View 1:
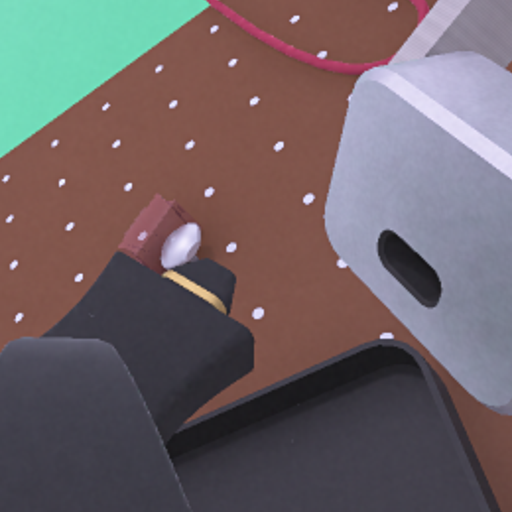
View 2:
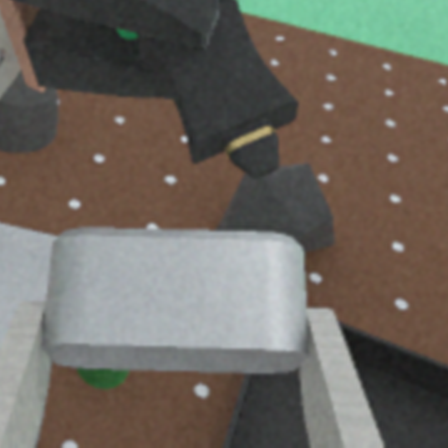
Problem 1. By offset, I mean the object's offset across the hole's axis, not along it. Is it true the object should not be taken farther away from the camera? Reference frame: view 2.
Yes

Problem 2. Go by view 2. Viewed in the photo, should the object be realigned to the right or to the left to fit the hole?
Left

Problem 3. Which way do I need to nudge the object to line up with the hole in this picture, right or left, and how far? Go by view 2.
Left, 16.0 mm

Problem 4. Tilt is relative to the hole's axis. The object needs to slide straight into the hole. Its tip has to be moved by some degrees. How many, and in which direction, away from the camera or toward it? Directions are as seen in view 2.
8.1 degrees, away from the camera.

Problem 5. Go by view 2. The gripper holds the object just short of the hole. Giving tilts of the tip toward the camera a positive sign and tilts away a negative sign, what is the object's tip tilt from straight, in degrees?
+8.1°

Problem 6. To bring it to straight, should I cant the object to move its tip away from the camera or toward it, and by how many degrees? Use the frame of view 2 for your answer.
Tip away from the camera, 8.1°

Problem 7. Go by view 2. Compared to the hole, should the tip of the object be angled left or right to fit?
Left.

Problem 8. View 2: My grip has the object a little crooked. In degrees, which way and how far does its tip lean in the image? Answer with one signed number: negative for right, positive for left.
-25.2°

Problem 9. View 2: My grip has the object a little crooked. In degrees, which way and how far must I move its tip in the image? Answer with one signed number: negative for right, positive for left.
25.2°
